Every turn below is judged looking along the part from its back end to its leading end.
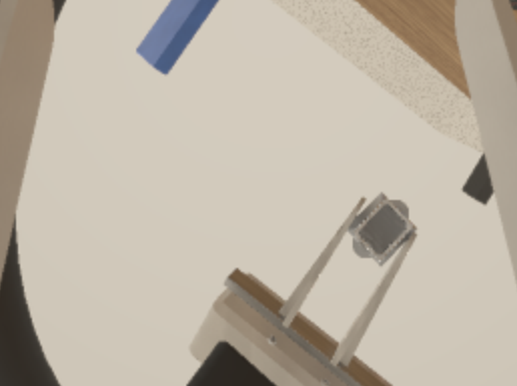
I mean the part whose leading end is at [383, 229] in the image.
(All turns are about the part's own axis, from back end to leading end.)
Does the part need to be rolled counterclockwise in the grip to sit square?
no

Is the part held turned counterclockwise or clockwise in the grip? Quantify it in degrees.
counterclockwise, 11.9°
